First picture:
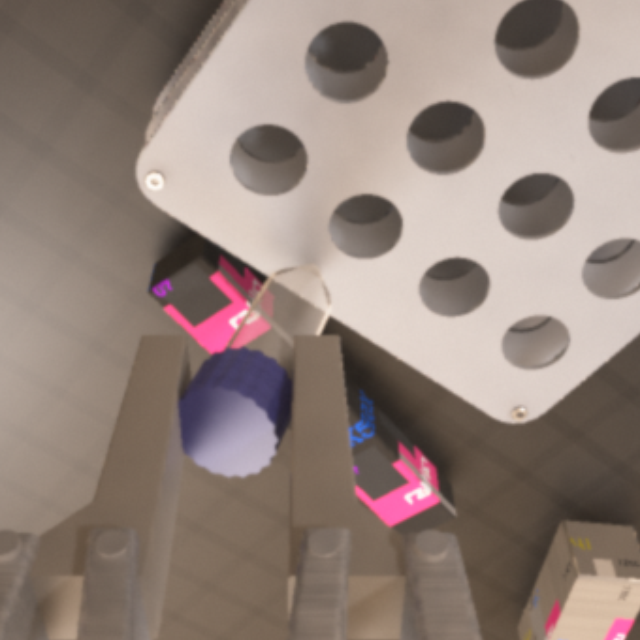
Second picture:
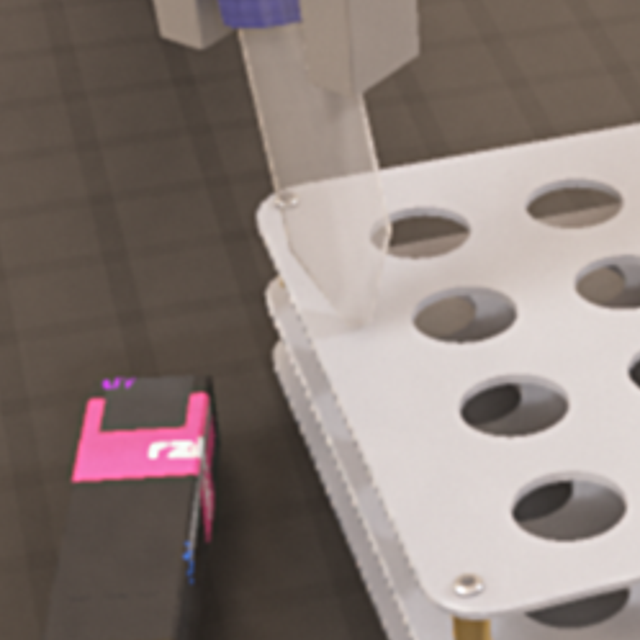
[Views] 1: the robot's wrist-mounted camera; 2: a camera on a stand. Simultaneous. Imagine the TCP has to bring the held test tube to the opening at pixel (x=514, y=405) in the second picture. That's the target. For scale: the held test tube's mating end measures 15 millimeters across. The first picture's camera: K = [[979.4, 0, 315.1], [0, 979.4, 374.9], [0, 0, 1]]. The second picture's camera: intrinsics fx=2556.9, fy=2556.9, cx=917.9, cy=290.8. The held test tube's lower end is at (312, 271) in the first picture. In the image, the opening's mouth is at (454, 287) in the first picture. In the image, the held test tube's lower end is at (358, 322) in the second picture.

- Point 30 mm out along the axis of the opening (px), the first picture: (470, 370)
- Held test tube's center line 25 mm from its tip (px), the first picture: (281, 326)
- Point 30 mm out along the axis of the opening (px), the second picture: (504, 227)
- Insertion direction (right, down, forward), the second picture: [-0.04, 0.84, 0.54]
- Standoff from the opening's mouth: 1 mm
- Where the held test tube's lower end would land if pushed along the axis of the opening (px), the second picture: (359, 325)
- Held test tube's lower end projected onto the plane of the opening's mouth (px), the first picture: (312, 269)

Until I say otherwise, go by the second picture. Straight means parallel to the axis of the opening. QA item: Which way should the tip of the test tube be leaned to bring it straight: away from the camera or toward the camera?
The tip should be leaned 13° away from the camera.

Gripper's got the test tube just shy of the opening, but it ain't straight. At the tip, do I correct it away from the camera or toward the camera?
Away

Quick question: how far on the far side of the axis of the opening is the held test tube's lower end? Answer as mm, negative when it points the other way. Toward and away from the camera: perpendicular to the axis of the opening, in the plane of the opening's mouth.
+24

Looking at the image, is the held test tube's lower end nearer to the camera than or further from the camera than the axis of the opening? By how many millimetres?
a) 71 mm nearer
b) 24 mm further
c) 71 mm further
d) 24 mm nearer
b
